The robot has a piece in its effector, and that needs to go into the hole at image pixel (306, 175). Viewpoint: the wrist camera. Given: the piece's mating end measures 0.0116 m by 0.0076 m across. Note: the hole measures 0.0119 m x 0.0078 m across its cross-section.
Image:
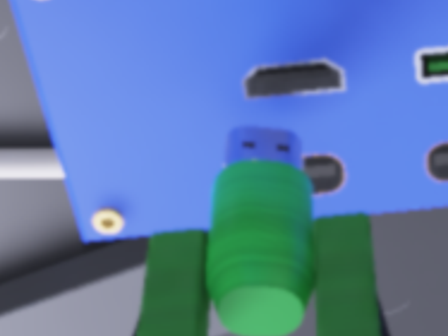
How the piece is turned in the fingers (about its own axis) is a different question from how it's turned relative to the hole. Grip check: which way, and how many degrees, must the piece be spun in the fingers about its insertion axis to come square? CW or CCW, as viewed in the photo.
CCW 14°
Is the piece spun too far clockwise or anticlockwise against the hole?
clockwise
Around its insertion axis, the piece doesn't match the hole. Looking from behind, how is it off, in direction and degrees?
Clockwise by 14°
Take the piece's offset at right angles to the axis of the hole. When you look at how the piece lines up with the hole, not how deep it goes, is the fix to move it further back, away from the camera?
Yes
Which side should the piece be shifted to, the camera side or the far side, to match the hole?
The far side, 10.5 mm.
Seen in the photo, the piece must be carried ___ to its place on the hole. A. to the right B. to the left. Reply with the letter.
A
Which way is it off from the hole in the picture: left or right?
Left
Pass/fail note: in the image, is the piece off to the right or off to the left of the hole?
Off to the left
